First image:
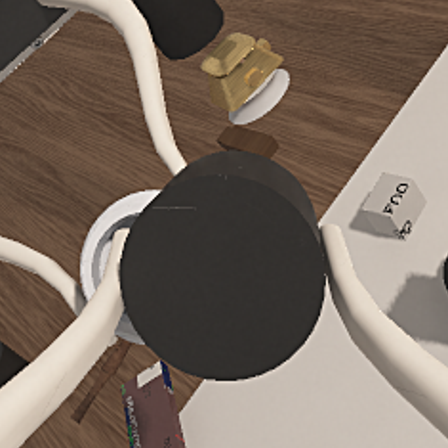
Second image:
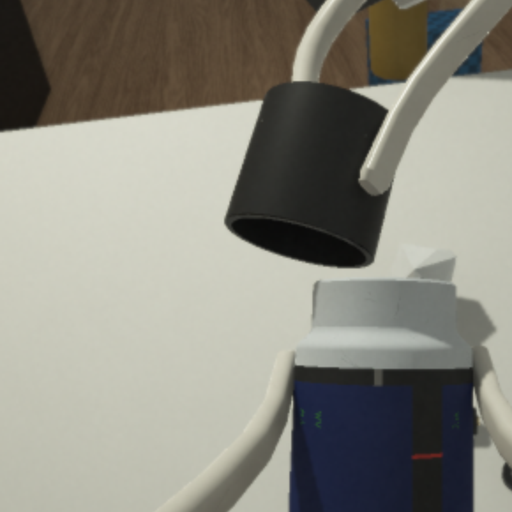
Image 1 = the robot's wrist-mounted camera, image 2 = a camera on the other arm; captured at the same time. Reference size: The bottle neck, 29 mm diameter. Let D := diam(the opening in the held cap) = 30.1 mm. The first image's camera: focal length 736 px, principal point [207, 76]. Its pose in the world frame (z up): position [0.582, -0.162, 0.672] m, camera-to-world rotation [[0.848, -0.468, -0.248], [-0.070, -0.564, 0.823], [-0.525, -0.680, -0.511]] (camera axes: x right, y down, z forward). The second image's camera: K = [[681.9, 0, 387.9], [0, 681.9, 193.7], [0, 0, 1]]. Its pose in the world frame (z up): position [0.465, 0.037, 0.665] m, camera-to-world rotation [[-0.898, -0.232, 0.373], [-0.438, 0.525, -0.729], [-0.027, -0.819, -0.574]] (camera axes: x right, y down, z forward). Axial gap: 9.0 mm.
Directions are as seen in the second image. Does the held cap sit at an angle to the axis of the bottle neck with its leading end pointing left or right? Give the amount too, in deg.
13 degrees left
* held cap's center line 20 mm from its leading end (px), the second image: [322, 161]
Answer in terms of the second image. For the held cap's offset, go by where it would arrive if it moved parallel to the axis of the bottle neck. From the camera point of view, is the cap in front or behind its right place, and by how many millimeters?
Behind, 10 mm
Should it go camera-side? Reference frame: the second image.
Yes.
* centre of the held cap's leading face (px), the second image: [299, 243]
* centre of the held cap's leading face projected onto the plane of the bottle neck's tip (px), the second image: [297, 285]
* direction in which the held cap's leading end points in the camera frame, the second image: [-0.22, 0.91, -0.34]
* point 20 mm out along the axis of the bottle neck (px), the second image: [386, 187]
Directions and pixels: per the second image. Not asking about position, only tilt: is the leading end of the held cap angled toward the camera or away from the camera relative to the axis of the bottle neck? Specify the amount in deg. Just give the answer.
7 degrees toward
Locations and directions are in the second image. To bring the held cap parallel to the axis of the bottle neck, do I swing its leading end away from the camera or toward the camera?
away
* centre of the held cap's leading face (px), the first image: [234, 232]
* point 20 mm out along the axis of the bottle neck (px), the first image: [131, 271]
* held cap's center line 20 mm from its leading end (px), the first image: [226, 260]
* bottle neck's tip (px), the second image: [384, 283]
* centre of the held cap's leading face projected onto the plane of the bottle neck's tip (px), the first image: [235, 233]
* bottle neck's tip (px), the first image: [146, 268]
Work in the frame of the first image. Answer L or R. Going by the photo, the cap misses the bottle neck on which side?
R
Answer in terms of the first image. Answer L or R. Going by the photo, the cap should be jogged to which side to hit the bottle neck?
L
